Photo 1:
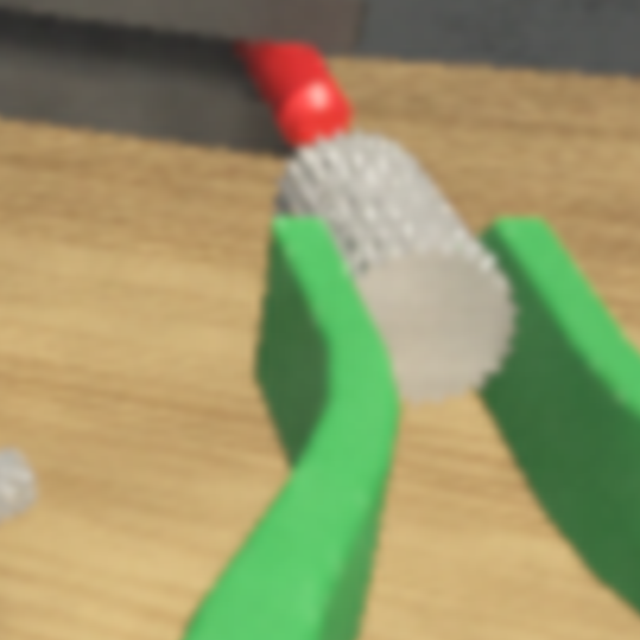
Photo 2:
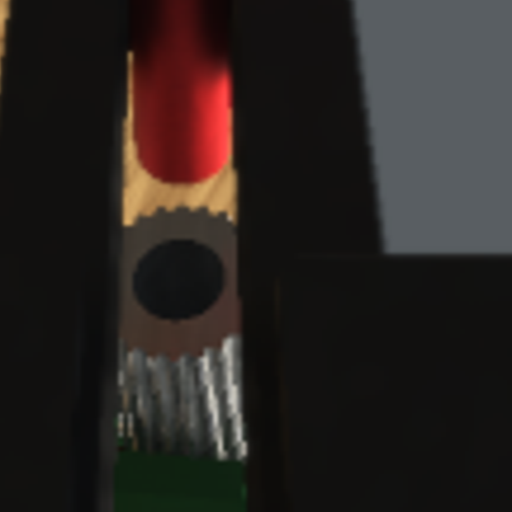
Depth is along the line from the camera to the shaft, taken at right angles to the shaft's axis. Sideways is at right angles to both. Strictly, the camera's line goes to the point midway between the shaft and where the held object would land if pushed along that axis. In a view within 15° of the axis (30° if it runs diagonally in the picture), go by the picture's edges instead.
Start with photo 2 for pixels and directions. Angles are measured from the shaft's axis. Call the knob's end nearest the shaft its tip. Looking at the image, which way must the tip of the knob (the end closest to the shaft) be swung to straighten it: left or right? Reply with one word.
right

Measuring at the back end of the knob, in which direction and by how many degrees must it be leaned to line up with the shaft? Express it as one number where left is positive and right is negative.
+6°

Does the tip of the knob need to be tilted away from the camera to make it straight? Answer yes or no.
no

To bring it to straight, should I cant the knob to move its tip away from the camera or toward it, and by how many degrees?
Tip toward the camera, 3°

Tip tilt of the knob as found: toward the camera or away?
As found, the tip is tilted 3° away from the camera.

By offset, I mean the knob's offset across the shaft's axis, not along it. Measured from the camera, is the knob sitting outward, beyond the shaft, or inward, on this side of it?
Inward

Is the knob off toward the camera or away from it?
toward
